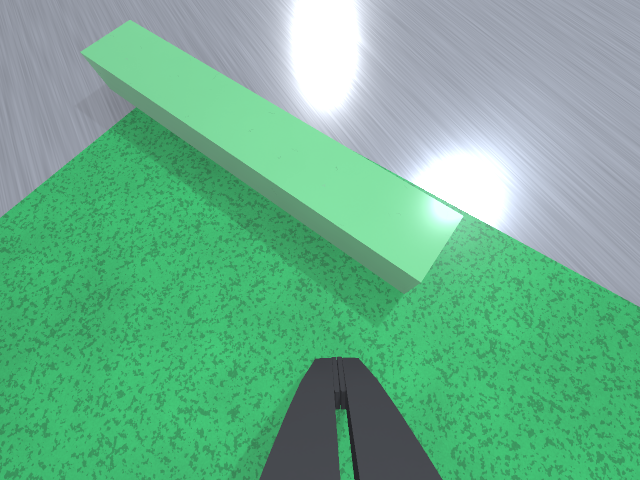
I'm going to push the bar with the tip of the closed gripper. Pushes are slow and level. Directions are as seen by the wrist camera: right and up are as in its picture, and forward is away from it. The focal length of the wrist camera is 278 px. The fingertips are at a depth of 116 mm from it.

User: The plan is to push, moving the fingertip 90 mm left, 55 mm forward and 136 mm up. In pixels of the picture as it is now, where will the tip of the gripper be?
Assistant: [184, 103]

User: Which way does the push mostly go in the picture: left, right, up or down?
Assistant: up

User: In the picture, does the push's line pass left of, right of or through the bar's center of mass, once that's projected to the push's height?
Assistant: Left of it

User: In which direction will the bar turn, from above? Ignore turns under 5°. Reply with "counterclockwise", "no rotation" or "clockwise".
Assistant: clockwise
